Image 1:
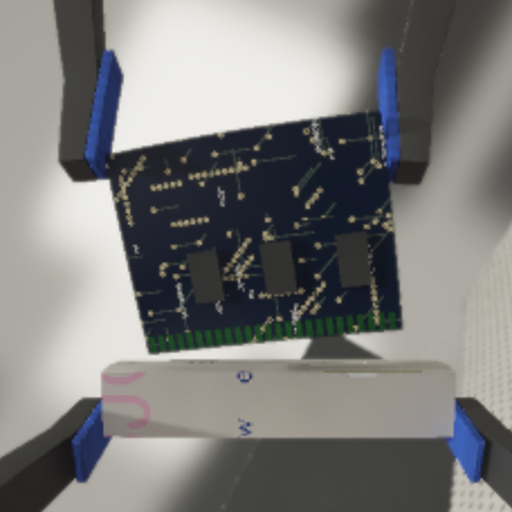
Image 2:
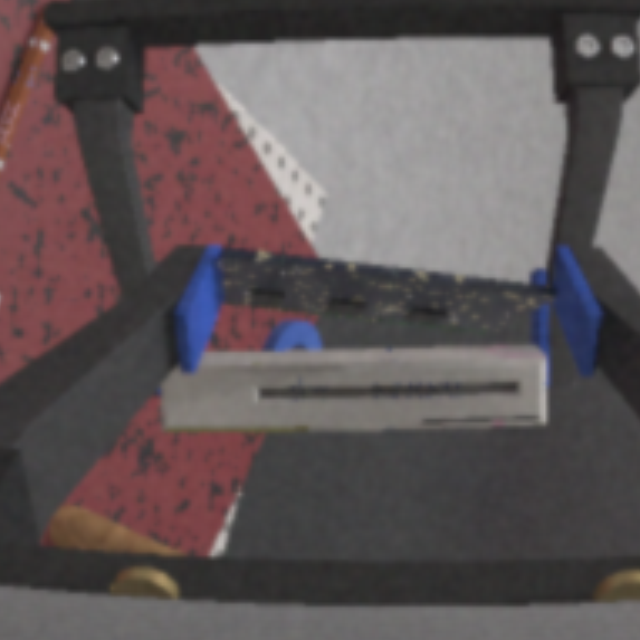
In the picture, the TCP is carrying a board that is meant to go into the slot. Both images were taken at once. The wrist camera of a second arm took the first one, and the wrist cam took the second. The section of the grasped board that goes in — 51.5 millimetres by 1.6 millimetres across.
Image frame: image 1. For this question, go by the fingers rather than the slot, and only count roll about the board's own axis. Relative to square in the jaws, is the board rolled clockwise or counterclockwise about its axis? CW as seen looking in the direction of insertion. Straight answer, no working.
clockwise
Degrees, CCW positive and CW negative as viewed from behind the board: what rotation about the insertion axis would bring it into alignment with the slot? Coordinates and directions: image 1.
8°
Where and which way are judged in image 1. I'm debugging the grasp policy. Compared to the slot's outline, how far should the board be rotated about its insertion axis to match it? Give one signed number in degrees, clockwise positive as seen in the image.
-8°
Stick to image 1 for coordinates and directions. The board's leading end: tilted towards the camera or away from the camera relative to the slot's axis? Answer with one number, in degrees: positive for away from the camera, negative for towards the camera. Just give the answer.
17
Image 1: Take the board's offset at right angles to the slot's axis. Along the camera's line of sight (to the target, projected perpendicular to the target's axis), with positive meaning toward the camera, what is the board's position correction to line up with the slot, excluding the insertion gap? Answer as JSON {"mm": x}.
{"mm": -16.5}
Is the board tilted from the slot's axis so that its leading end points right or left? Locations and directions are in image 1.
right
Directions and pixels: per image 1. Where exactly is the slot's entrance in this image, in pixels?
x=246, y=362
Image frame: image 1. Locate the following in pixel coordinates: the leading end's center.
x=272, y=341
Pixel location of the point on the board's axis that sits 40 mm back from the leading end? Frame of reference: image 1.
x=238, y=137
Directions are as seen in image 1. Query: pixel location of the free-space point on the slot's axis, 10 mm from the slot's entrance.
x=246, y=317
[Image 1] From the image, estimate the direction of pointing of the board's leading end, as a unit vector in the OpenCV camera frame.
[0.15, 0.88, 0.44]
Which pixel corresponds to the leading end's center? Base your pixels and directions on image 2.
x=356, y=315
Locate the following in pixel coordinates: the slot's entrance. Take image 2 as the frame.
x=388, y=392
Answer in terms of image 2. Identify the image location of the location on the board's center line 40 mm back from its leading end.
x=392, y=273
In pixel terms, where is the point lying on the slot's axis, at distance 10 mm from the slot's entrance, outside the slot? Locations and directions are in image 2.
x=389, y=403
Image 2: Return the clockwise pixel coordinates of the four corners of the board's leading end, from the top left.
x=225, y=296, x=484, y=325, x=484, y=334, x=224, y=304
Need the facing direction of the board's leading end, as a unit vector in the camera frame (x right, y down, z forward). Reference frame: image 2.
[-0.15, 0.20, 0.97]
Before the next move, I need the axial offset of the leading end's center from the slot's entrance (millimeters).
5.8 mm
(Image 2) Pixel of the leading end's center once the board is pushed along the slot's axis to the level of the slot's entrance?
x=356, y=311
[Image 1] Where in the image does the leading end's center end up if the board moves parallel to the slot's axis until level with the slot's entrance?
x=272, y=370
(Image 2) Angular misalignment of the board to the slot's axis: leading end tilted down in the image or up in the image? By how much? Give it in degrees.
down, 17 degrees
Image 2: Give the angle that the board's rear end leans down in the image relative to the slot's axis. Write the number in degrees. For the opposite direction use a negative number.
-17
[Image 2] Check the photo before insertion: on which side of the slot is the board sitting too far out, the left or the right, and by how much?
The left, 6.2 mm
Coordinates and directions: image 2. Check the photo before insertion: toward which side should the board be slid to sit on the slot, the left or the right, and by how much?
The right, 6.2 mm
